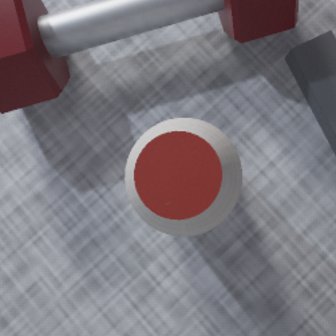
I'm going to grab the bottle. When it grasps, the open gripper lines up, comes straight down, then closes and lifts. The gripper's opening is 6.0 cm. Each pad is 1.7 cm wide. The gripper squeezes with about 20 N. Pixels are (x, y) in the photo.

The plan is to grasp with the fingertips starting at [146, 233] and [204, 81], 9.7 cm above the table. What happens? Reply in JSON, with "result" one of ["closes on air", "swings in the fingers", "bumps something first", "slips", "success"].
{"result": "success"}
